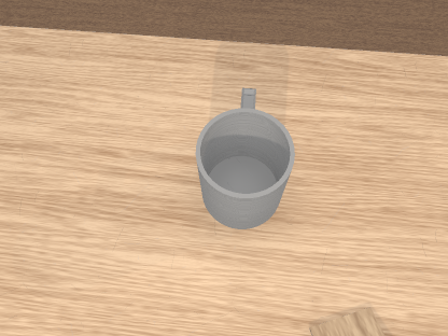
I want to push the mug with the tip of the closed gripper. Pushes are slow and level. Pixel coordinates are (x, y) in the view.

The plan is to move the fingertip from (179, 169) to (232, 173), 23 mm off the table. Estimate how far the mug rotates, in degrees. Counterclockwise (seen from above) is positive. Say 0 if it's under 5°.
0
